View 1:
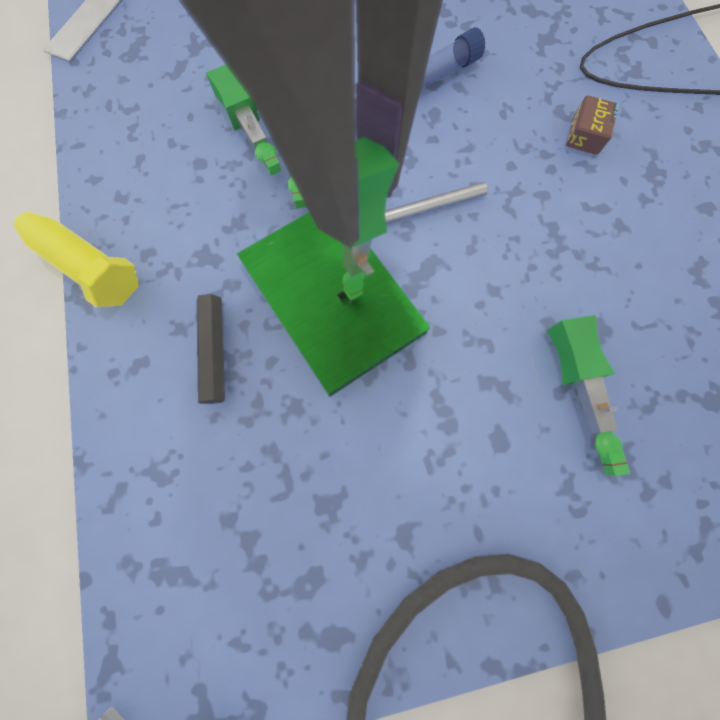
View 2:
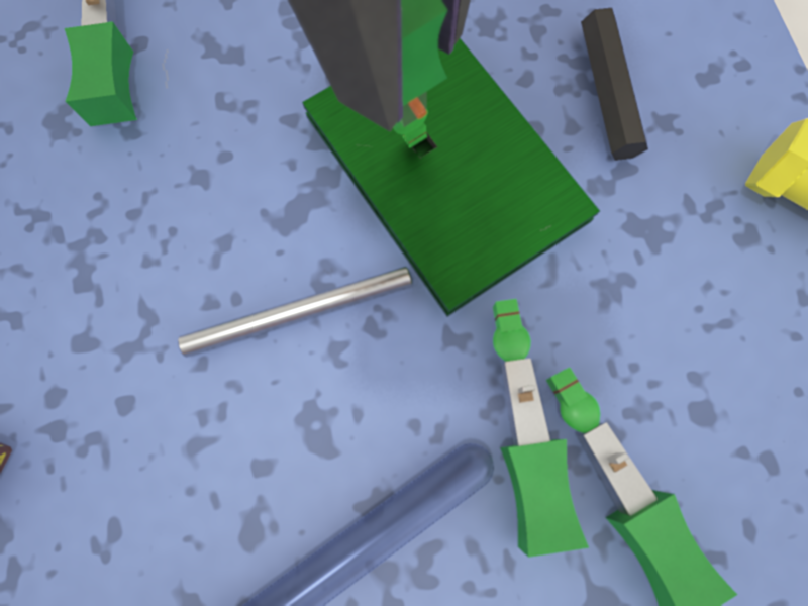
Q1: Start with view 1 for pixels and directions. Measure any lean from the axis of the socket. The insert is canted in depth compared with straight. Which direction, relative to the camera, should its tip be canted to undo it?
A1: Away from the camera

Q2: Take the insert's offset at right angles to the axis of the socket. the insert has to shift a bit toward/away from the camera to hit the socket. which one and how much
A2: away, 0.6 mm

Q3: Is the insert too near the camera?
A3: Yes

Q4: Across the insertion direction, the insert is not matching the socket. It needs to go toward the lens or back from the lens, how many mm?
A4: Back from the lens, 0.6 mm.

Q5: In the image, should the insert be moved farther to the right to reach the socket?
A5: No

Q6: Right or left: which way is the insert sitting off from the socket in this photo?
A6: right

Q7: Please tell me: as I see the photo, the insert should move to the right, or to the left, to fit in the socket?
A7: To the left

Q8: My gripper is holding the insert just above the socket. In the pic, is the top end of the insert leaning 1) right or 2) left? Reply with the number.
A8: 1

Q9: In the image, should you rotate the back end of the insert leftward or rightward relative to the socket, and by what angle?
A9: Leftward, 5°

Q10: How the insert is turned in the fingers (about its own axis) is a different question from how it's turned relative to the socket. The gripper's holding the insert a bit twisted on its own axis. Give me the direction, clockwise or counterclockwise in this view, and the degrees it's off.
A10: Clockwise, 25°

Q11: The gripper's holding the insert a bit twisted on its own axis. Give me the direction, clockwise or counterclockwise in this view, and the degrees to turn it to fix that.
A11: Counterclockwise, 25°
